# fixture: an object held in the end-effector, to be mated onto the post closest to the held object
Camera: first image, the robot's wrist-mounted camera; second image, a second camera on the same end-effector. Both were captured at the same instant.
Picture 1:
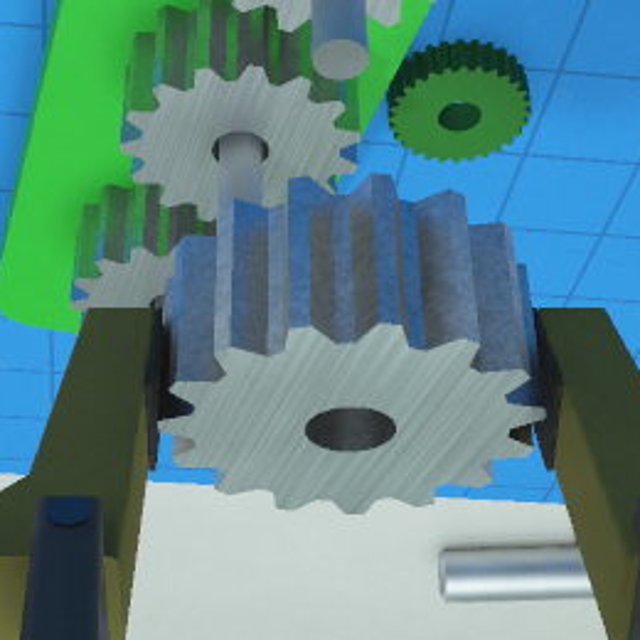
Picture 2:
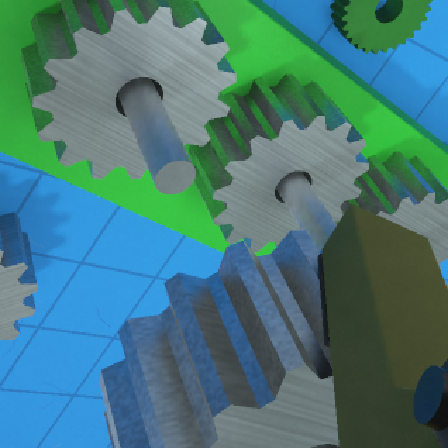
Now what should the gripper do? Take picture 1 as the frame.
It's lined up and straight, so guide it straight on.
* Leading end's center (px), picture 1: (345, 287)
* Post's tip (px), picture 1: (340, 59)
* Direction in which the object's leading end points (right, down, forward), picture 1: [0.00, -0.81, 0.59]
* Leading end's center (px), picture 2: (250, 346)
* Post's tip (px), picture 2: (175, 177)
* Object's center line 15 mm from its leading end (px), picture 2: (286, 426)
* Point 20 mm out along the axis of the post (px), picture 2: (205, 243)
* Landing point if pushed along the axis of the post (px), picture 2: (175, 180)
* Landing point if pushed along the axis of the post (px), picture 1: (336, 61)
